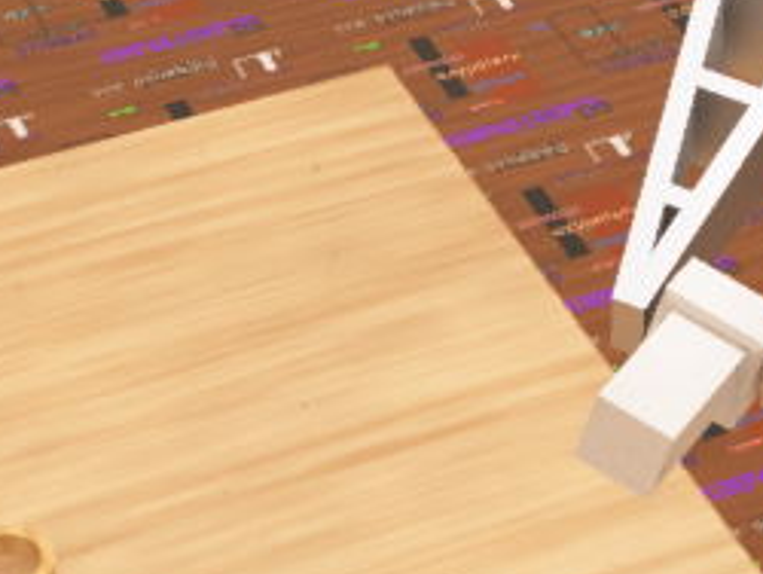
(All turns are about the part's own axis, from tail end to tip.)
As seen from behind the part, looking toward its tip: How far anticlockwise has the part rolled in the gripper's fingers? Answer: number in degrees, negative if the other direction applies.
11
